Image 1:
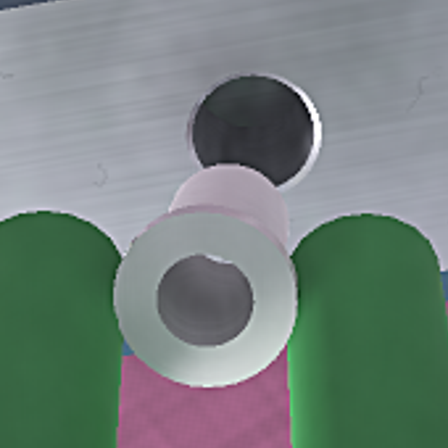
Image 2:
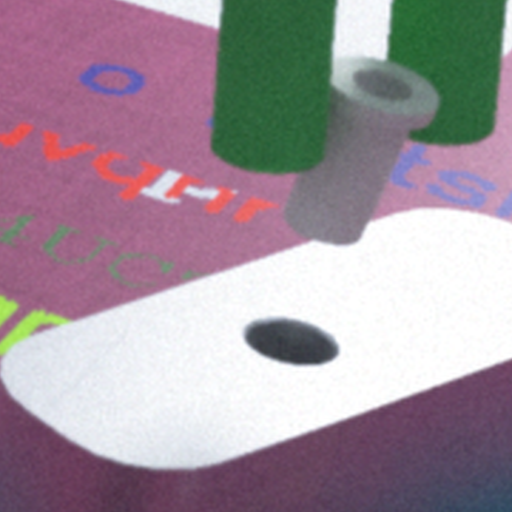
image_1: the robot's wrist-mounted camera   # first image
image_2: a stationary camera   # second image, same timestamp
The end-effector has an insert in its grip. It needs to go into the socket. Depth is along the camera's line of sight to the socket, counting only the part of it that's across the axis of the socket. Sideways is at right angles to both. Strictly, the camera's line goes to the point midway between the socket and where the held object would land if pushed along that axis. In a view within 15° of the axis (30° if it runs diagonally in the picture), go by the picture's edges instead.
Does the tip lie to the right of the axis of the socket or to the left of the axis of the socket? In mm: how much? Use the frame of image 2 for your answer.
0.3 mm right

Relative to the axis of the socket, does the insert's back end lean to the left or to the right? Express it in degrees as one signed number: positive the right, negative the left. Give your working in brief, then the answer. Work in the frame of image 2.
Tip at (322, 224)
10 mm back along its center line: (353, 153)
If it were straight, that would be at (341, 150)
The difference has a component of 12.3 px to the right
At about 9.06 px/mm, that's 12.3 / 9.06 = 1.4 mm
Its back end leans asin(1.4 / 10) = 8° that way, so its tip points to the left
=> 8

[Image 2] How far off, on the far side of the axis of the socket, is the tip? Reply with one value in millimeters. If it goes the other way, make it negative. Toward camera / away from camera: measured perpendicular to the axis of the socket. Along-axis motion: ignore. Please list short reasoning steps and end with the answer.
Image 2: tip at (322, 224), socket at (291, 341)
Image 1: tip at (229, 222), socket at (253, 136)
Let g be the gap along the axis, d the offset away from image 2's camera, and s the offset to the right in image 2
s ≈ 0.3 mm
In image 2 it looks 14.3 mm out along the axis: 0.87 g + 0.5 d = 14.3
In image 1 it looks -2.4 mm across the axis (right is positive): -0.72 d - 0.7 s = -2.4
Solving: g = 14.7 mm, d = 3.0 mm
=> 3.0
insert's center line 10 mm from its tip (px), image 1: (217, 260)
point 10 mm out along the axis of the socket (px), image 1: (255, 177)
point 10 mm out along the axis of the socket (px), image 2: (309, 270)
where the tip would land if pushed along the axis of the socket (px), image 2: (296, 329)
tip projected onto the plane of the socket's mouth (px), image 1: (227, 158)

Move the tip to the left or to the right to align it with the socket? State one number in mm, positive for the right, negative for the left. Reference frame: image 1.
2.3

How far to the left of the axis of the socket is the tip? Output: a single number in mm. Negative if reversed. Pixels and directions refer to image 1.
2.3
